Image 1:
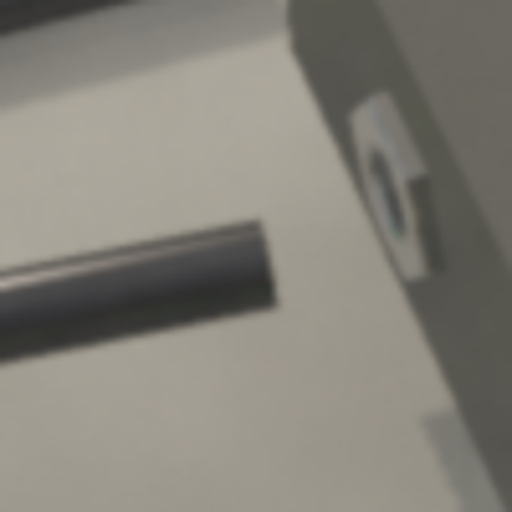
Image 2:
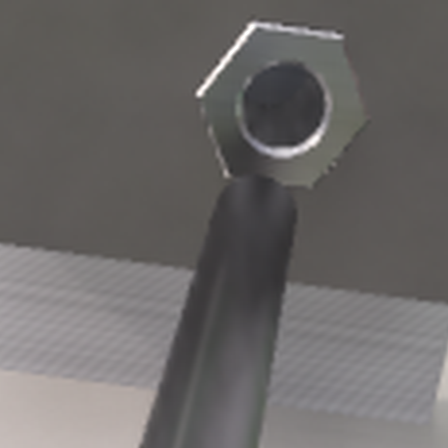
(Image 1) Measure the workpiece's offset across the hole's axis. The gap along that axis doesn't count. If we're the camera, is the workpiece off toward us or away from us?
away from us

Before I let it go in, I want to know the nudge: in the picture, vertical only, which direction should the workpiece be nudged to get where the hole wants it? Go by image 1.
Up

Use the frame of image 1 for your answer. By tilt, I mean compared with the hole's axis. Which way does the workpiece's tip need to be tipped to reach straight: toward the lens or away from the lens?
Away from the lens, by 4.2°.

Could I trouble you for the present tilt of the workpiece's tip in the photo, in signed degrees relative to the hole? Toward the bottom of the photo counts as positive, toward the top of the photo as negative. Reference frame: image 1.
+6.5°

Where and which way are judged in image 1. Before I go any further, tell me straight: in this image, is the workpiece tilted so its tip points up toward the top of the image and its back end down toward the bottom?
No
